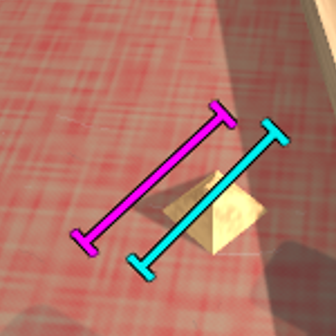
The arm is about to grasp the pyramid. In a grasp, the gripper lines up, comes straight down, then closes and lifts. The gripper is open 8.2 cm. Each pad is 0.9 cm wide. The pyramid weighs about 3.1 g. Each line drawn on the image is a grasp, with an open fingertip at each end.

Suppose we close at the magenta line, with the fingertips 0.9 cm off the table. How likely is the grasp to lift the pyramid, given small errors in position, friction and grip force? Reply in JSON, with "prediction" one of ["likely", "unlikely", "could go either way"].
{"prediction": "unlikely"}
